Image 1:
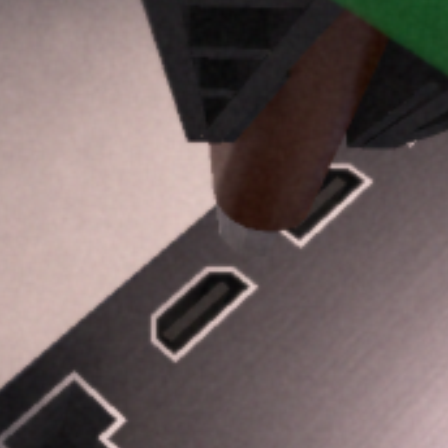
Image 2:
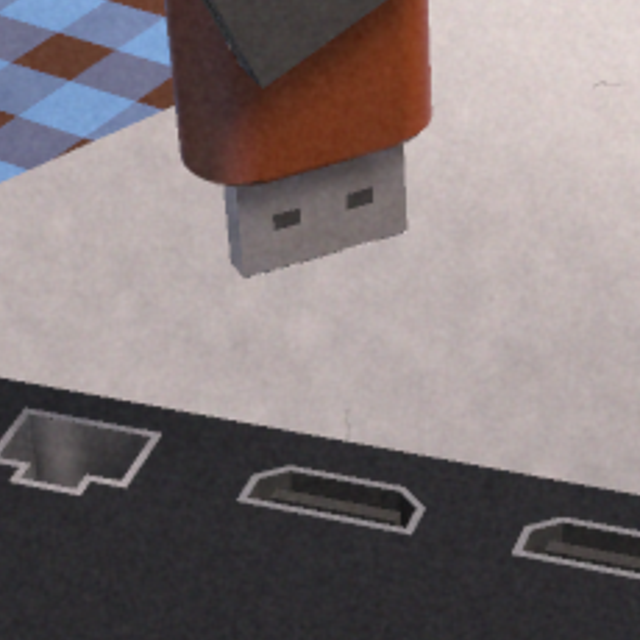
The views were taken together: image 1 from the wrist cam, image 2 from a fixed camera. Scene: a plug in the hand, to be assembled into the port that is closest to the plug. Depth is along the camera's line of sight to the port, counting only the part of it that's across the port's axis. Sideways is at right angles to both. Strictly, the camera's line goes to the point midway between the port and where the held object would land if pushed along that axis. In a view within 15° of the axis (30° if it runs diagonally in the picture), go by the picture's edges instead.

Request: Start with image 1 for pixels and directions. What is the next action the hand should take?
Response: Roll the plug 44 deg clockwise, as seen from its top. Move the plug 1 mm away from the camera. Then slide it straight in.
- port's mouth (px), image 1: [197, 307]
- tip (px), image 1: [237, 199]
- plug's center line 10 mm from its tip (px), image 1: [257, 143]
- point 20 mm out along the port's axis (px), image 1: [234, 217]
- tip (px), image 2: [314, 244]
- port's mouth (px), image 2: [335, 497]
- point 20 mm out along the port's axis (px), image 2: [329, 295]
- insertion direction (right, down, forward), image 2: [0.05, 0.74, 0.67]
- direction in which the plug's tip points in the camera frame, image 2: [0.08, 0.75, 0.65]
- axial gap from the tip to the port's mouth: 24 mm
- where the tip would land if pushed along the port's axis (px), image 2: [323, 494]
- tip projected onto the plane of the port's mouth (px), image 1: [191, 312]
